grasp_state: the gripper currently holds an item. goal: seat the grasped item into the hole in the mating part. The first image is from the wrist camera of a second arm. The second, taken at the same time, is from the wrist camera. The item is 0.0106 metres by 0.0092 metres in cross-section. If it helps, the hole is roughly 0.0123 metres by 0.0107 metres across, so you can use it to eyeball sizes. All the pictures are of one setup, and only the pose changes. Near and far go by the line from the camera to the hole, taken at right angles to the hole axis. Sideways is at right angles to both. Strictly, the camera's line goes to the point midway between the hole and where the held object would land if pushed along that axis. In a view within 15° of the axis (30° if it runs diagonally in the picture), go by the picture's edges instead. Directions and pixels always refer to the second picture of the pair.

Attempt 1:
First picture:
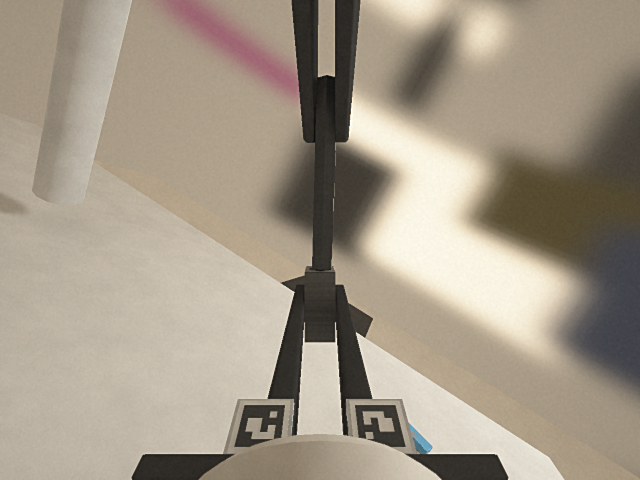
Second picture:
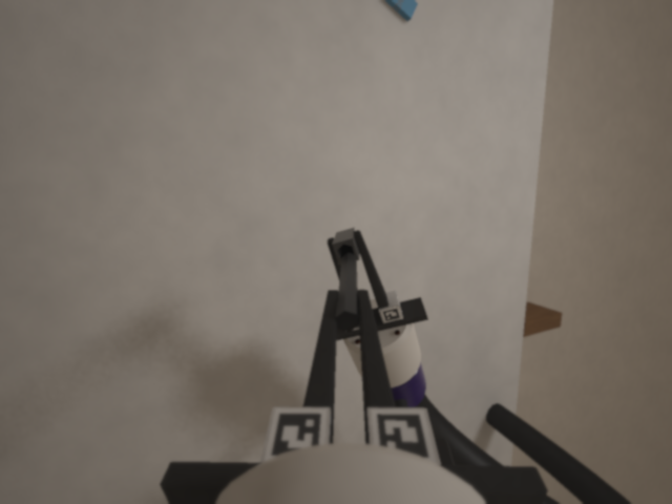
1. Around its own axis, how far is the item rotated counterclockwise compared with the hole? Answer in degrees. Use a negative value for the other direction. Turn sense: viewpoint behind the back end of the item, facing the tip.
-5
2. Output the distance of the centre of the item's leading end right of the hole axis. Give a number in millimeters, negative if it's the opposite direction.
3.1
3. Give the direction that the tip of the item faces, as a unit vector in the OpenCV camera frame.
[0.05, -0.28, 0.96]

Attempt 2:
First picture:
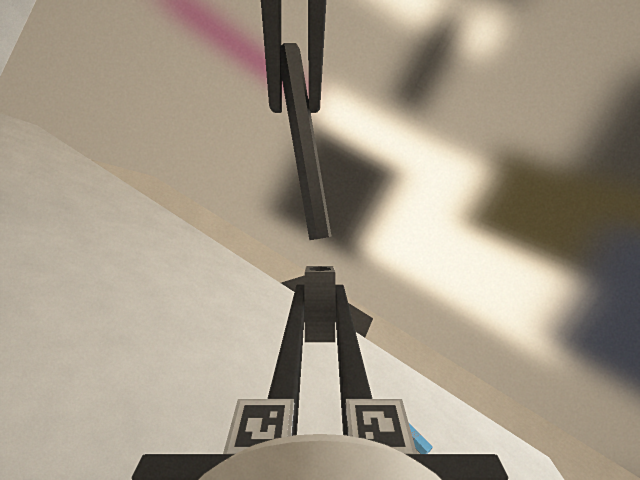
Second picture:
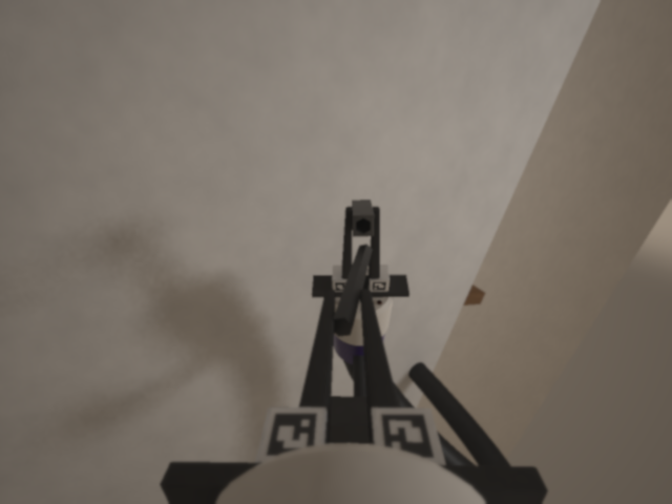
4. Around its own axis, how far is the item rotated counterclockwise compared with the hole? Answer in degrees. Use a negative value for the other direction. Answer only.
-14
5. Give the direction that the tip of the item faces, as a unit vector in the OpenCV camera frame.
[0.20, -0.39, 0.90]

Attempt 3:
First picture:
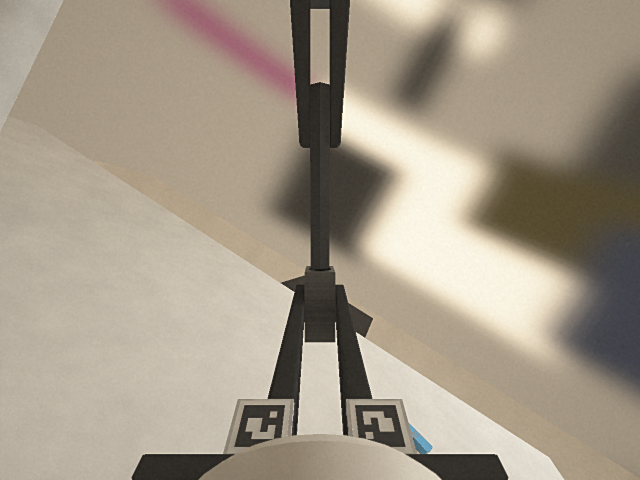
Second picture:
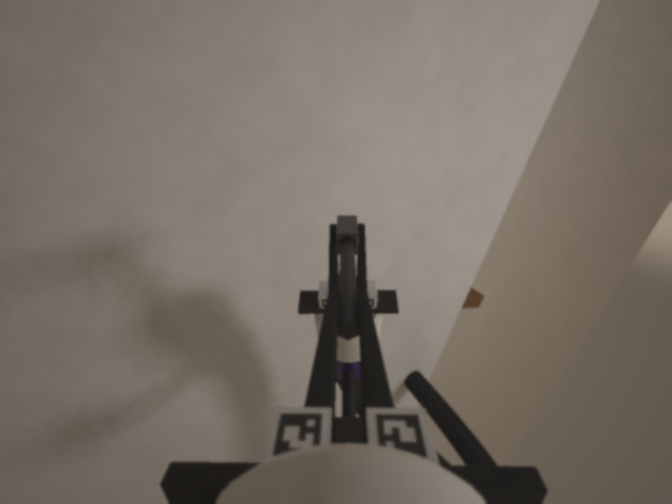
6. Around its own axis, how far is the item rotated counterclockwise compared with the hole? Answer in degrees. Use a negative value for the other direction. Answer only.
0
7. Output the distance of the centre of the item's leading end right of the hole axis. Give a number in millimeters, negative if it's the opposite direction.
0.0
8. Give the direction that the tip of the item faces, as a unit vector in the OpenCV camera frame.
[0.03, -0.45, 0.89]

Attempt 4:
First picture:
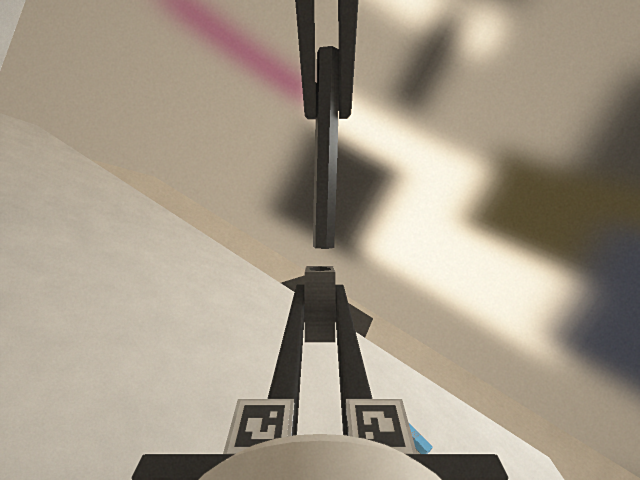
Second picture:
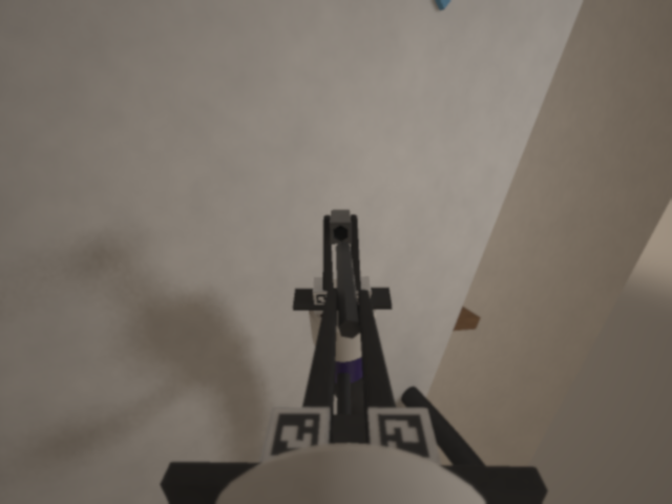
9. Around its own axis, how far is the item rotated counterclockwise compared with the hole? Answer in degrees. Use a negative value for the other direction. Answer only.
14
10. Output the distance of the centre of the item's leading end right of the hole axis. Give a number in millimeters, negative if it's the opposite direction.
1.7
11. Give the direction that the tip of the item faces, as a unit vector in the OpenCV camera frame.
[-0.01, -0.42, 0.91]

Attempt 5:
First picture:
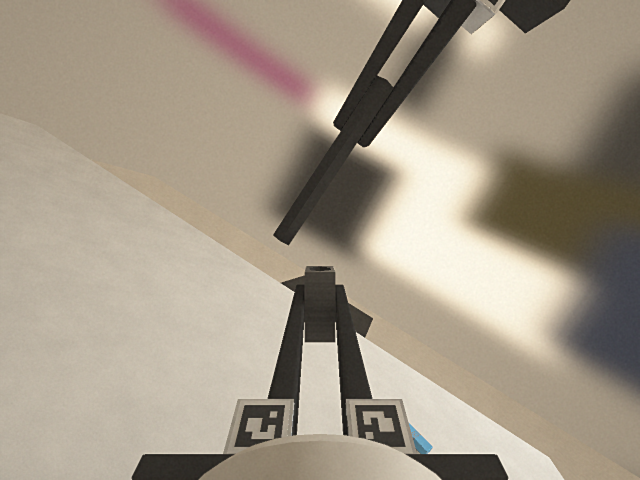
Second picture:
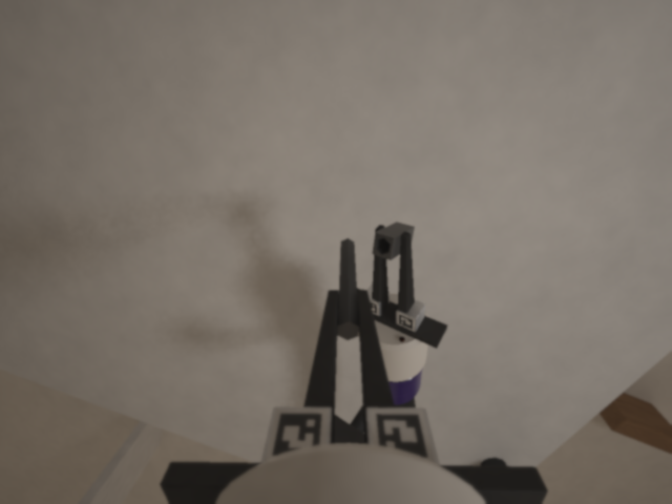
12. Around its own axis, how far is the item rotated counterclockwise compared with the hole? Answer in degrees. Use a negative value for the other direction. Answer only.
2
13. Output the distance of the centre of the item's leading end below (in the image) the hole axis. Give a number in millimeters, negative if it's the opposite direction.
-11.8
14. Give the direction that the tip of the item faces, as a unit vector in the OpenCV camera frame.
[0.03, -0.45, 0.89]

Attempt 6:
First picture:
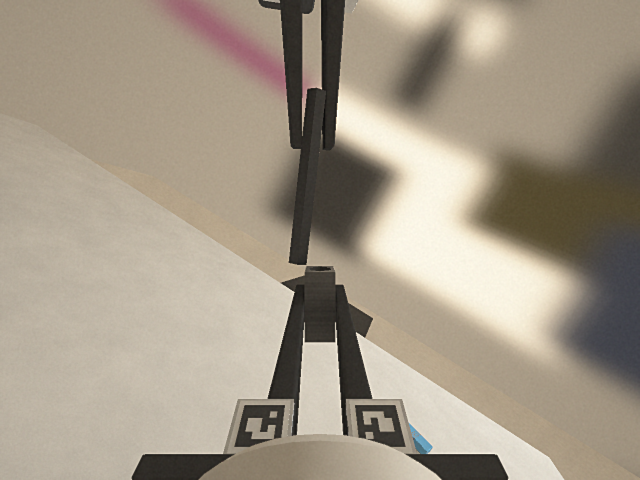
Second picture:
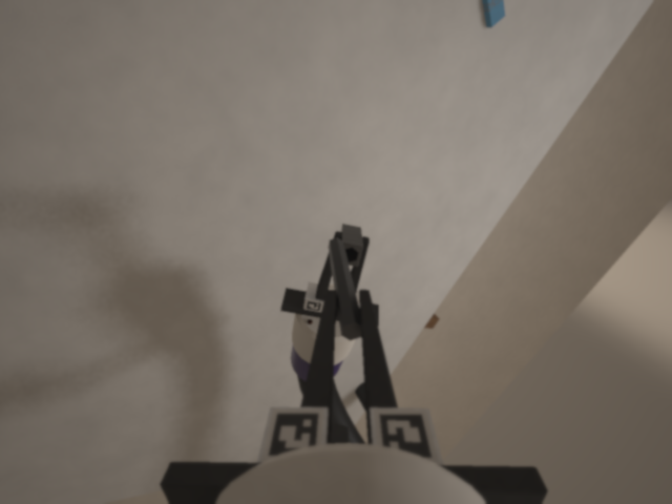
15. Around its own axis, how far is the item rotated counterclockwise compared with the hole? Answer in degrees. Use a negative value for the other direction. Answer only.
1
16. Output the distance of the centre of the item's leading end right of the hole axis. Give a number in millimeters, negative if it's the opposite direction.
-10.0
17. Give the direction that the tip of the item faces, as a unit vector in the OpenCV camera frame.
[-0.09, -0.46, 0.88]
